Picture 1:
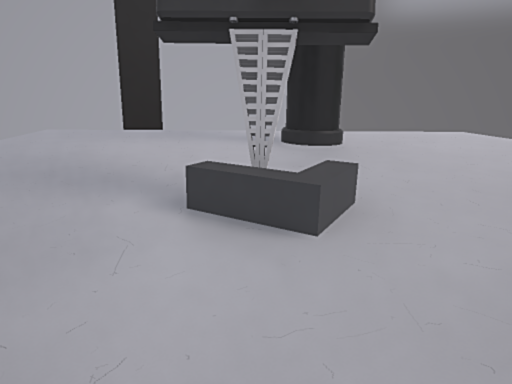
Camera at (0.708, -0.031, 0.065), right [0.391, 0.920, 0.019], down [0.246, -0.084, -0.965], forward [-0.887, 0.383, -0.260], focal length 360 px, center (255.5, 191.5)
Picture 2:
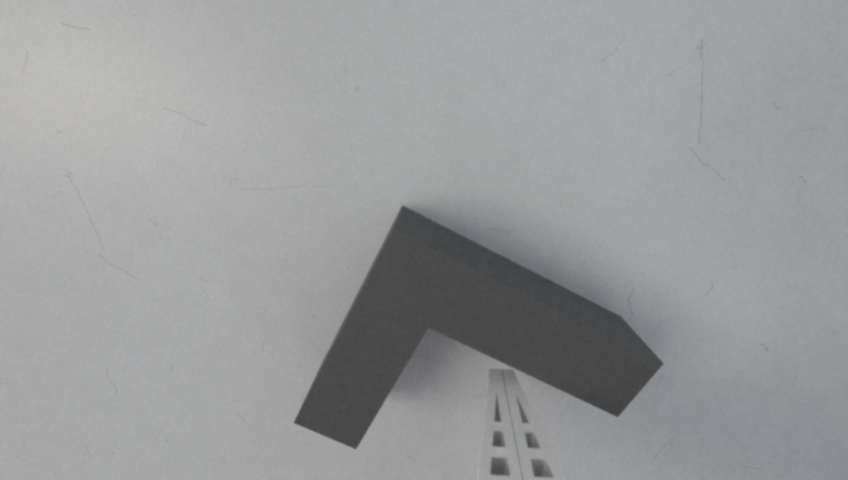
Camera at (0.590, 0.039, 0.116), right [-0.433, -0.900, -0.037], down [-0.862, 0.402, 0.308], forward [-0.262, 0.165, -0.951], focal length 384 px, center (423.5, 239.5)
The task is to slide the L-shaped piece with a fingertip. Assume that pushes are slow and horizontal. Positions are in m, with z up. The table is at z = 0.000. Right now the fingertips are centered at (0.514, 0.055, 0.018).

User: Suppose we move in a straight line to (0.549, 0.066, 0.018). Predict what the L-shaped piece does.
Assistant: It slides along with almost no turn.

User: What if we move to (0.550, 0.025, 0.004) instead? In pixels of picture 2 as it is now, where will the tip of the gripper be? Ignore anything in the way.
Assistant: (537, 223)

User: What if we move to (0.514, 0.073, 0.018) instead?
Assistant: (443, 400)

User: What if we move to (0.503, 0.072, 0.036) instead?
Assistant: (465, 476)

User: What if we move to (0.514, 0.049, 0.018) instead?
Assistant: (517, 373)

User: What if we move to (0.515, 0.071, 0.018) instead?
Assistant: (447, 395)

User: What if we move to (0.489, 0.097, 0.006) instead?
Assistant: (411, 449)
